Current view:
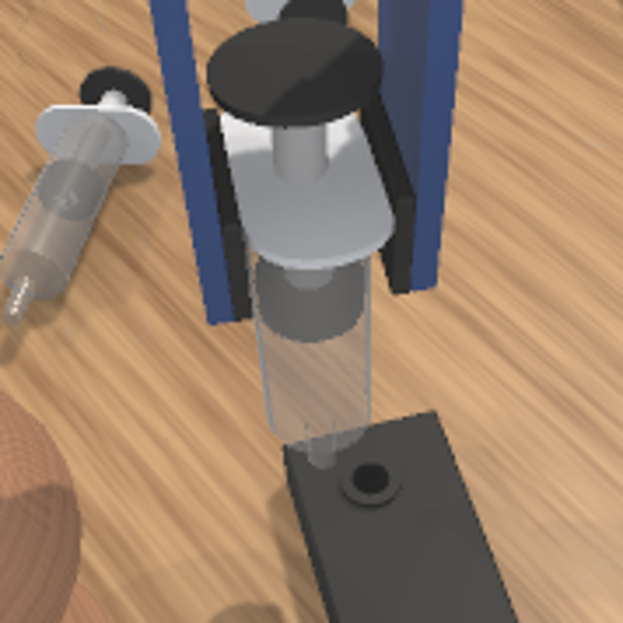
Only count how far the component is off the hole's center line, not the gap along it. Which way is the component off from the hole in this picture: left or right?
left
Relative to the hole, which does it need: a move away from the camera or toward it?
away
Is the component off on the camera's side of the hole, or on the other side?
the camera's side
